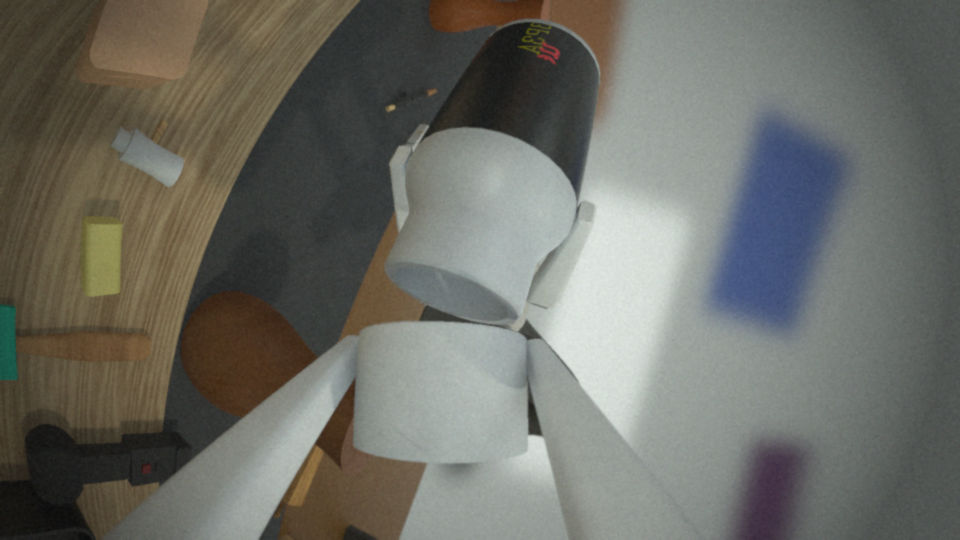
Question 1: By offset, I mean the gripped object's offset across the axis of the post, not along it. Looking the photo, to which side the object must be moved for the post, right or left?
Left
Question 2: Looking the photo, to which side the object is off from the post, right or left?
Right
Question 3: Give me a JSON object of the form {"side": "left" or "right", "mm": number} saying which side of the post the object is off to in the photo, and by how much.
{"side": "right", "mm": 2.2}
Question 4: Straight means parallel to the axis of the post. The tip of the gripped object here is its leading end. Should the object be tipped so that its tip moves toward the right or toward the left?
Its tip should move toward the right.
